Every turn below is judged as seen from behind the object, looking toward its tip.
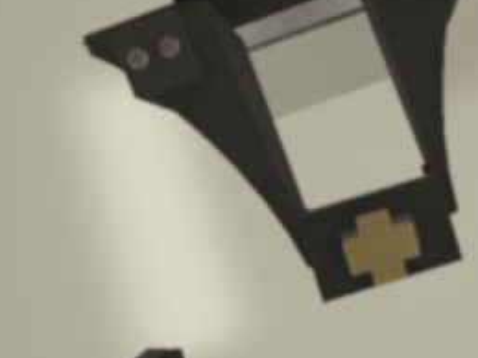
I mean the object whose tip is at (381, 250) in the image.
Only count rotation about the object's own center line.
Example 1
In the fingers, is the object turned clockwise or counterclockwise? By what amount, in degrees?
Counterclockwise, 4.1 deg

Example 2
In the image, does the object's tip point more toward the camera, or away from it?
Toward
